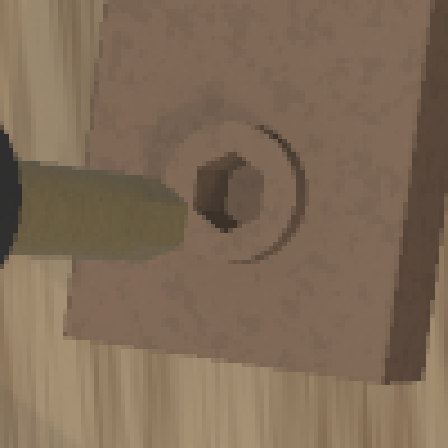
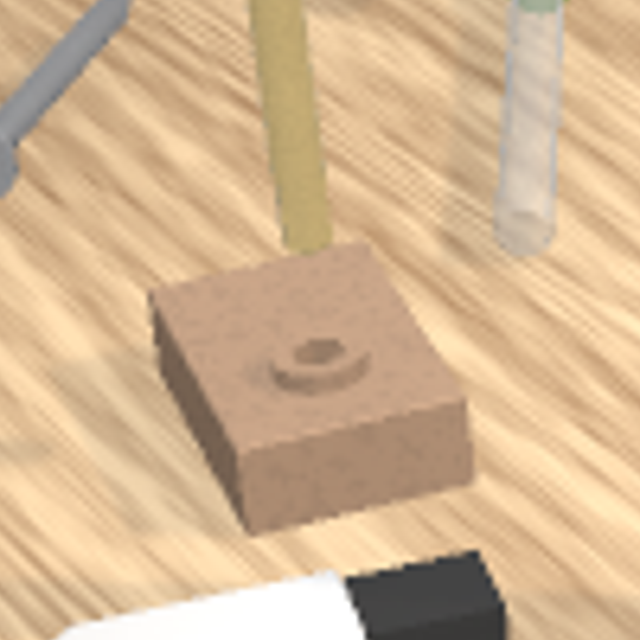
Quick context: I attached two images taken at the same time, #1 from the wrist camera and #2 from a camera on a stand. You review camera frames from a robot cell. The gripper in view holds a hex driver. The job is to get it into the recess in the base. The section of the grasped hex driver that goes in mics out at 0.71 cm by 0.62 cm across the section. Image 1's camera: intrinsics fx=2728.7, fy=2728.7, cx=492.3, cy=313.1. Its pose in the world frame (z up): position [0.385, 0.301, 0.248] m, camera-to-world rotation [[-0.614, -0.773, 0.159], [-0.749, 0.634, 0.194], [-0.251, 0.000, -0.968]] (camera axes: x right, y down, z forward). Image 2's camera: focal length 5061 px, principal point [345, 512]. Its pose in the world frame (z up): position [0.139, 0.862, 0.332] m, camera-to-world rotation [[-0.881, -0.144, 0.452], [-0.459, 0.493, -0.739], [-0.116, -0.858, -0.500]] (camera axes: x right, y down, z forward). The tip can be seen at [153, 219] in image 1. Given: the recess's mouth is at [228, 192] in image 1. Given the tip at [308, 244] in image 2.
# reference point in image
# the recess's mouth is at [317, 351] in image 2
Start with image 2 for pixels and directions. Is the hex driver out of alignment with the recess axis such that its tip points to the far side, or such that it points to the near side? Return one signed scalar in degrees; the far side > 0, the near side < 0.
0.0

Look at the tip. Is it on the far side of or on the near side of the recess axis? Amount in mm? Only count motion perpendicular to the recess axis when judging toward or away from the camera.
3 mm to the near side
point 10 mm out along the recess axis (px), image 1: [188, 187]
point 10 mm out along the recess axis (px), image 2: [308, 284]
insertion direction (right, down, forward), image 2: [0.12, 0.86, 0.50]
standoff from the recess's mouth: 17 mm
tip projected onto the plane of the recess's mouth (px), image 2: [323, 361]
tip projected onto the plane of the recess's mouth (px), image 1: [224, 226]
